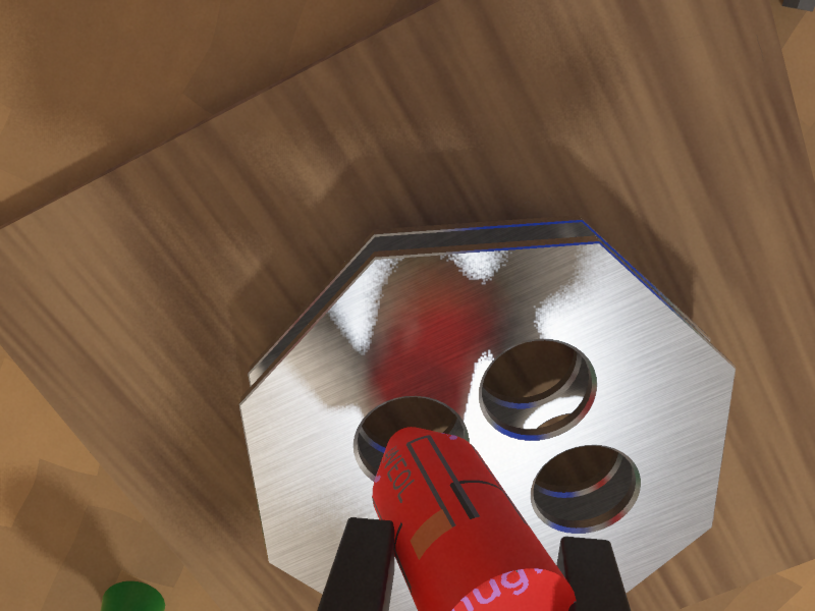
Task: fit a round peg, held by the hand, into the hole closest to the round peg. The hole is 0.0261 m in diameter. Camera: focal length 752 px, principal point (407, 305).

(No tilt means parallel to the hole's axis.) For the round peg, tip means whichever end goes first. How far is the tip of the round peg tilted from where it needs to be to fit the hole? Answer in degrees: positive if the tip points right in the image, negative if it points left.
-15°

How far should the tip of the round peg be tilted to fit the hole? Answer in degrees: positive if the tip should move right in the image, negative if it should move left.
+15°

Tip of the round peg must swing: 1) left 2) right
2

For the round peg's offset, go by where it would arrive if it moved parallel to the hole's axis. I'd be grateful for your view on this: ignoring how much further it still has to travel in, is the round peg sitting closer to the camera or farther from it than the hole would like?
closer

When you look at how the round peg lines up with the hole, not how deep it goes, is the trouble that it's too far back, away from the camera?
No

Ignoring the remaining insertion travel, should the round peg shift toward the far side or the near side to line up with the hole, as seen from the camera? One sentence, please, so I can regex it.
It should shift toward the far side.

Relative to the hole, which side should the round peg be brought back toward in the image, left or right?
Right

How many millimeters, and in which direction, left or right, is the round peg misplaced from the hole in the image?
0.9 mm, left
